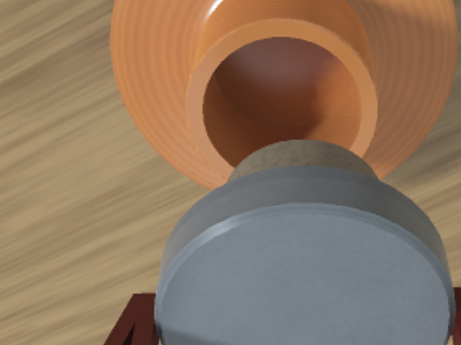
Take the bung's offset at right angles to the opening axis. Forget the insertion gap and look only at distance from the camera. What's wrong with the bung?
Too far from the camera.

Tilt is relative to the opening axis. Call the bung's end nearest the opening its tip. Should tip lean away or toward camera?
away

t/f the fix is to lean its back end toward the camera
true

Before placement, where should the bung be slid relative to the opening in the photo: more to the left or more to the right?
It should be slid more to the left.

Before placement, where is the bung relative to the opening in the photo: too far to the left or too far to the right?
It's too far to the right.
